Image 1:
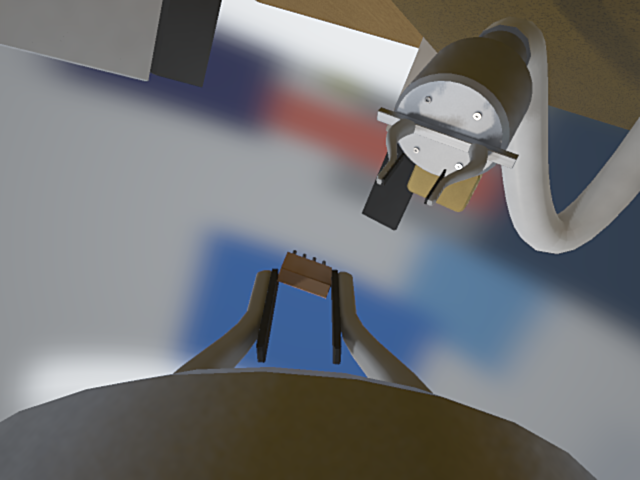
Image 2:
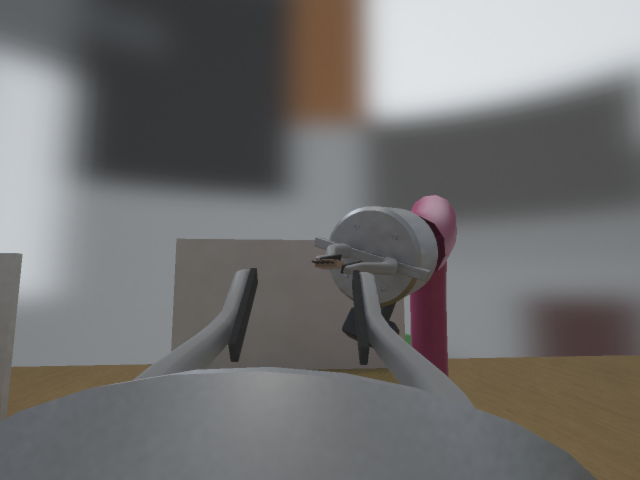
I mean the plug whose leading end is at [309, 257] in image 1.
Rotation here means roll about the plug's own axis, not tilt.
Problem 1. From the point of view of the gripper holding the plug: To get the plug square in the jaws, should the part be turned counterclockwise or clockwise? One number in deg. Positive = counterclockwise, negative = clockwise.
19

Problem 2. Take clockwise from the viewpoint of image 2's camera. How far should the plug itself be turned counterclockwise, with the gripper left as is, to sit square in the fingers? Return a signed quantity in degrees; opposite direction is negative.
-19

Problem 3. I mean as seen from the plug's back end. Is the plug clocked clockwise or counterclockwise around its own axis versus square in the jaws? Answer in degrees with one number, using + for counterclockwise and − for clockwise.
-19

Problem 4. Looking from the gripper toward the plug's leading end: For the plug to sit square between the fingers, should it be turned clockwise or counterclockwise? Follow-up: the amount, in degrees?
Counterclockwise, 19°

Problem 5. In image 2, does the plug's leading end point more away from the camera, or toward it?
Toward
